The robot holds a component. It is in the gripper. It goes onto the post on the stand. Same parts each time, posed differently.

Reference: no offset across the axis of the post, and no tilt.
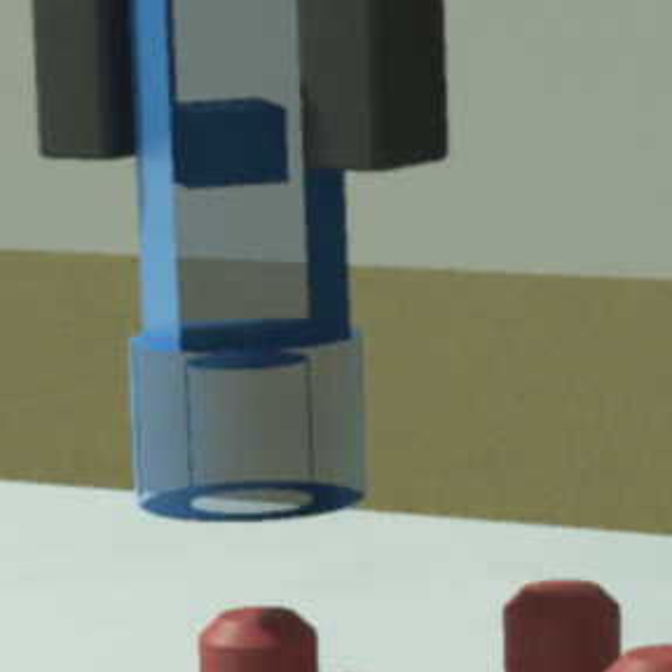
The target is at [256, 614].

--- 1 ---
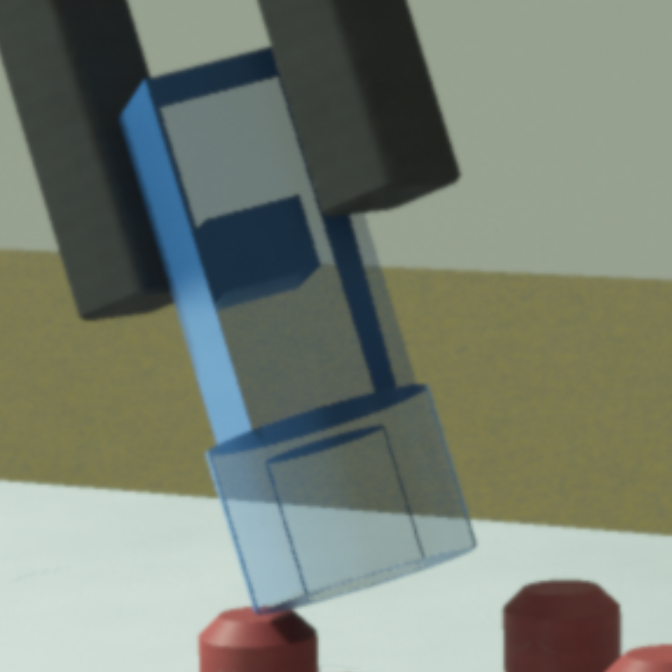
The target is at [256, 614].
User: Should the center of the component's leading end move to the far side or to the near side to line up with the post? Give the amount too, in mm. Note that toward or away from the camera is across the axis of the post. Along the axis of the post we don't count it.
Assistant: far side, 6.2 mm
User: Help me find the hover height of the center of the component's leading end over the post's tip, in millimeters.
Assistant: 4.0 mm

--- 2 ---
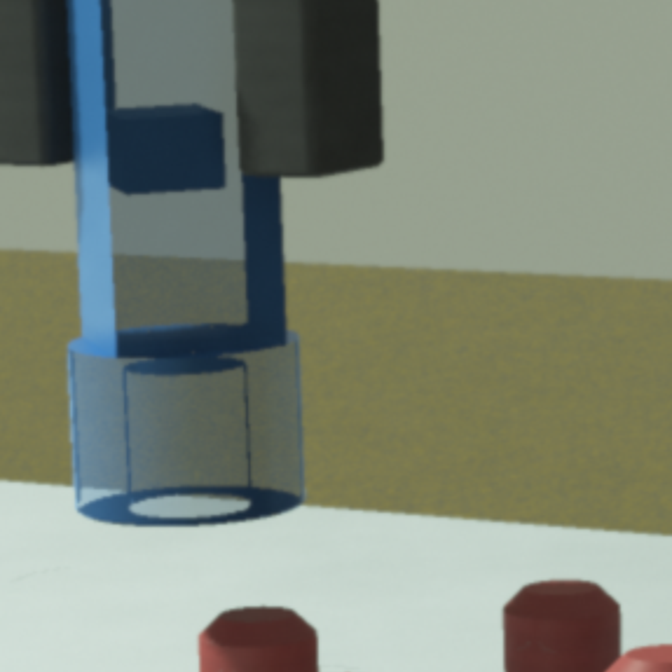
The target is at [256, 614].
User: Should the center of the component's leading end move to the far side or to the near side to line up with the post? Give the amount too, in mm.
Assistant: near side, 1.6 mm
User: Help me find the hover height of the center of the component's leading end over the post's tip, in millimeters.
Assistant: 10.5 mm

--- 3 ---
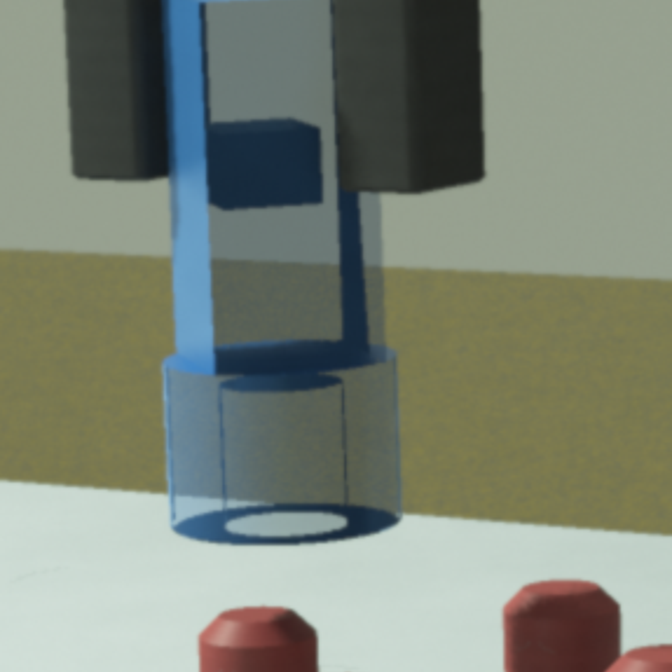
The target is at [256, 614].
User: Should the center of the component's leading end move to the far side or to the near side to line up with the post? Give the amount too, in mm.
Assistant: far side, 2.8 mm
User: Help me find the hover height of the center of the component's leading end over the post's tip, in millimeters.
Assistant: 9.2 mm

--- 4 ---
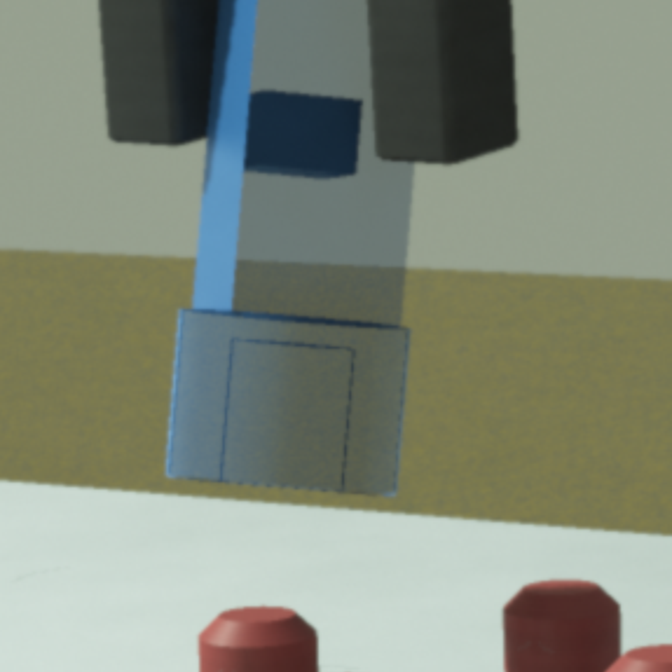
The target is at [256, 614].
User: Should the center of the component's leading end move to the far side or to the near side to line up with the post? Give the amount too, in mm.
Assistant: far side, 1.7 mm
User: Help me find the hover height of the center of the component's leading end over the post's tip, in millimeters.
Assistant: 12.6 mm

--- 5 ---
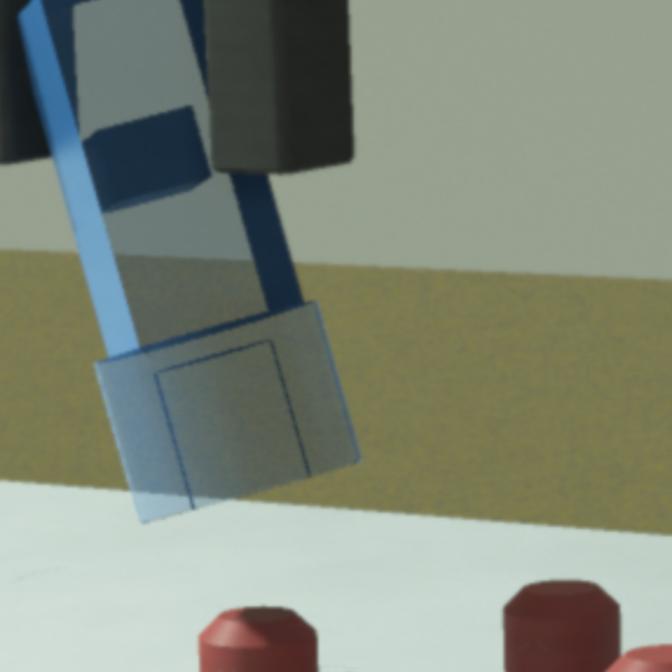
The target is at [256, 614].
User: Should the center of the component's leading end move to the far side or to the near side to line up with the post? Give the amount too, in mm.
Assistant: 0.0 mm
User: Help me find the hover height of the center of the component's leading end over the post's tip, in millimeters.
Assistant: 11.8 mm
